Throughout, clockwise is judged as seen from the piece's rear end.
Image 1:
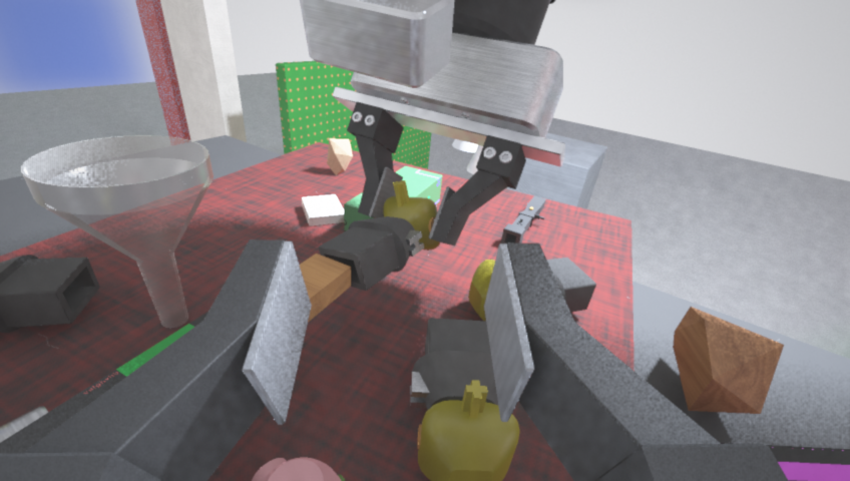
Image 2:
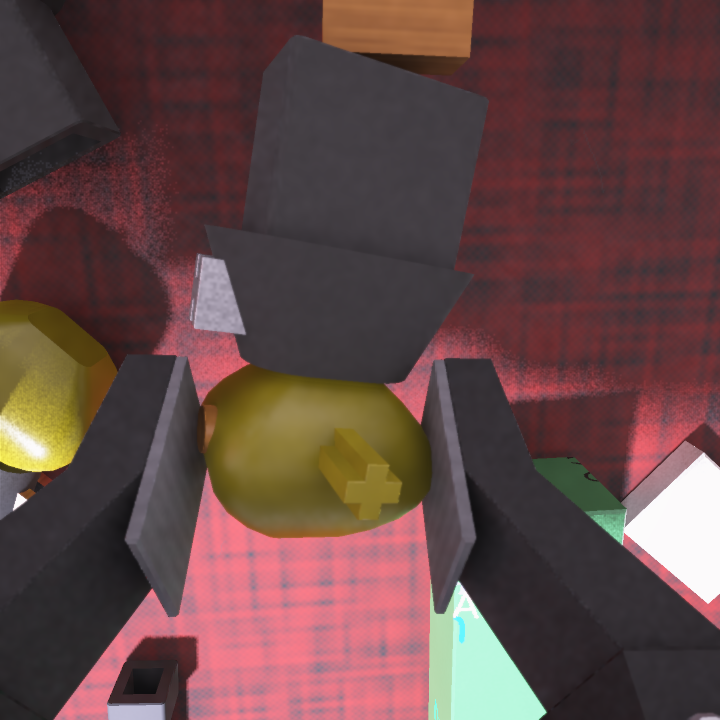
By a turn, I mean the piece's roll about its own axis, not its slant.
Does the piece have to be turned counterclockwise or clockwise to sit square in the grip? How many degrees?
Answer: Counterclockwise, 18°

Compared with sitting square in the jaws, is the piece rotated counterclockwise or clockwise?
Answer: Clockwise
